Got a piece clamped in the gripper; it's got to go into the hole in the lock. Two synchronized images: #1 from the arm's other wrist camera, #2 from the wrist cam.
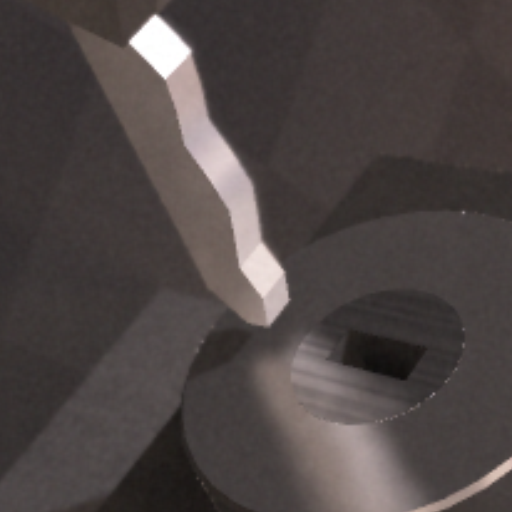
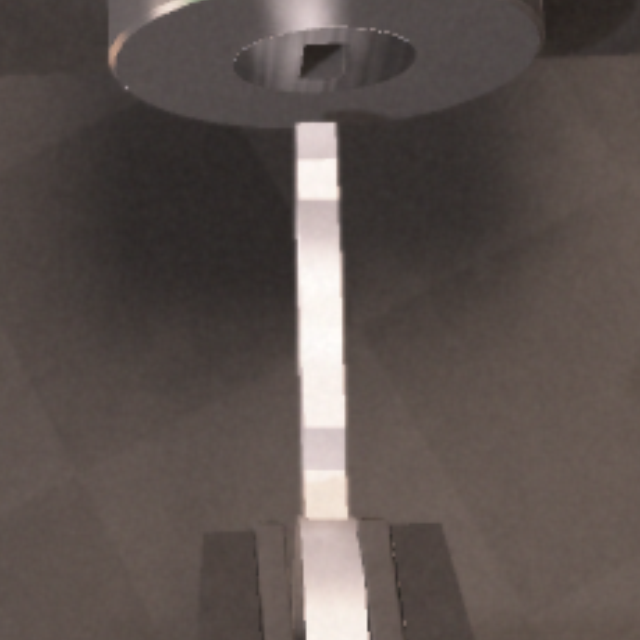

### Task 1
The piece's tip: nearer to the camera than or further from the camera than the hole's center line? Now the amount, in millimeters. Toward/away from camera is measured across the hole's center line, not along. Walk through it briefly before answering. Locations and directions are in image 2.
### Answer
Image 2: tip at [315, 126], hole at [324, 61]
Image 1: tip at [268, 311], hole at [376, 354]
Let g be the gap along the axis, d the offset away from image 2's camera, and s the offset to the right in image 2
s ≈ -0.9 mm
In image 2 it looks 4.8 mm out along the axis: 0.94 g + 0.35 d = 4.8
In image 1 it looks -5.7 mm across the axis (right is positive): -0.71 d - 0.71 s = -5.7
Solving: g = 1.8 mm, d = 8.9 mm
So: 8.9 mm further

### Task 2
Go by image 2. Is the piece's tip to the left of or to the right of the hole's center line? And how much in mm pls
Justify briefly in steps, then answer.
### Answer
Tip at [315, 126], hole at [324, 61]
Gap along the axis ≈ 1.7 mm
Pushed straight in, it lands at [314, 104]
Its miss has a component of 12.4 px to the left
Scale that way ≈ 14.23 px/mm
Offset = 12.4 / 14.23 = 0.9 mm
So: 0.9 mm left

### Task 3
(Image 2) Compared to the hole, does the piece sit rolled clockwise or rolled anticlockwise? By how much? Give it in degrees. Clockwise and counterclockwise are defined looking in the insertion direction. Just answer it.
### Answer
1 degree anticlockwise

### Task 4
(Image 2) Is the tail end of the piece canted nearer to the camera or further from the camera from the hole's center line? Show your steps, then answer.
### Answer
If it were straight, the piece would be seen about 71° from end-on
It's seen about 73° from end-on
Its tail end leans 73 - 71 = 2° further from the camera, so its tip points nearer to the camera
So: further

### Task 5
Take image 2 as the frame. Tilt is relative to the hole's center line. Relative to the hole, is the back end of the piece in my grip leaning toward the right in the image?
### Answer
No

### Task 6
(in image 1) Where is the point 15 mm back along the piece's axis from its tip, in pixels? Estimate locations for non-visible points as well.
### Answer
[186, 149]

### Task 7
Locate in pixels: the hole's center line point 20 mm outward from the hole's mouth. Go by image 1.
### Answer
[274, 133]

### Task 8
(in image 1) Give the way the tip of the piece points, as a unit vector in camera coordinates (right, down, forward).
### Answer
[0.38, 0.74, 0.56]

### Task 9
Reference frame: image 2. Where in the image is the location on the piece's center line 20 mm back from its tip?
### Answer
[322, 401]

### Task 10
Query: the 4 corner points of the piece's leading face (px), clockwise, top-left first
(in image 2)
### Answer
[296, 123], [335, 122], [333, 130], [295, 130]

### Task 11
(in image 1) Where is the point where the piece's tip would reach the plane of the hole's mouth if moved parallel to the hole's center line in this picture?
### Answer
[276, 328]

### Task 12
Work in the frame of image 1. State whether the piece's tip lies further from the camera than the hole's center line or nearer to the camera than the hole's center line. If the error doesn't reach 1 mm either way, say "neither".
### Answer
further
